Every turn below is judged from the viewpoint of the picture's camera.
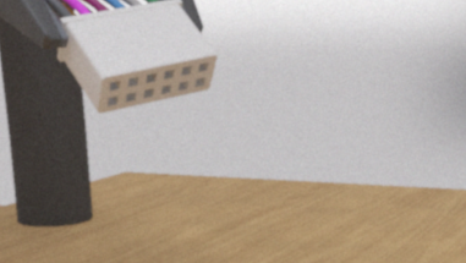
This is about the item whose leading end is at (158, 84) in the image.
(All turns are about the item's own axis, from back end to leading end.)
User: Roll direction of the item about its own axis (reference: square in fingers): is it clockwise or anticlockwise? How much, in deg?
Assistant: 8° anticlockwise

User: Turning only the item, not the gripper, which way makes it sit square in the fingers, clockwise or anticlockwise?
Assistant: Clockwise
